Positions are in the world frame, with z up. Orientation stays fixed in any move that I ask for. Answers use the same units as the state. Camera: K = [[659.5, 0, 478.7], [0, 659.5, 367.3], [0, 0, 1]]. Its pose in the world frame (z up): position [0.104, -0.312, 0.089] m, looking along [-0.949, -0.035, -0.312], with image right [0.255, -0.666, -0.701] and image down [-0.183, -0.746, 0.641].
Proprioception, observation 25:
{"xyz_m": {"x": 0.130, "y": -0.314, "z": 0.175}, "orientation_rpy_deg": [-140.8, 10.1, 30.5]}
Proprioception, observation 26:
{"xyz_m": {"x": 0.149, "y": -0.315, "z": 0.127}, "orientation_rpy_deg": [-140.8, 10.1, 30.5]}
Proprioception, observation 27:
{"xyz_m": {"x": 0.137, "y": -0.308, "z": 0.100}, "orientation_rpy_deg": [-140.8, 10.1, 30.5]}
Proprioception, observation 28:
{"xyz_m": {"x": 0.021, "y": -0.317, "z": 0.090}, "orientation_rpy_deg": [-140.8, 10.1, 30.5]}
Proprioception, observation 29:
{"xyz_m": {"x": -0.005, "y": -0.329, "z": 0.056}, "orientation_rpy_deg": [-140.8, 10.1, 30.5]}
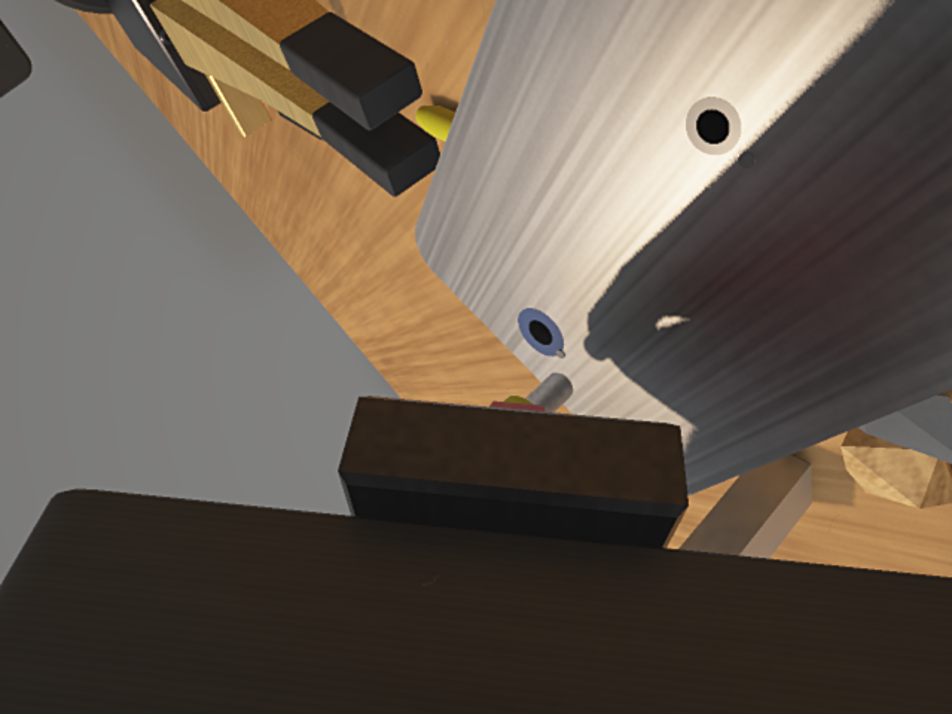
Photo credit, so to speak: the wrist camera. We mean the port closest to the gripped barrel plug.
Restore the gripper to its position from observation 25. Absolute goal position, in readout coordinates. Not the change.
{"x": 0.130, "y": -0.314, "z": 0.175}
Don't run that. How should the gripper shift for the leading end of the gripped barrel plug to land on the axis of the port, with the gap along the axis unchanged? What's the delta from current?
{"x": -0.005, "y": 0.009, "z": 0.001}
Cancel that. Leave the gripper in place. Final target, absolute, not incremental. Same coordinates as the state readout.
{"x": -0.005, "y": -0.329, "z": 0.056}
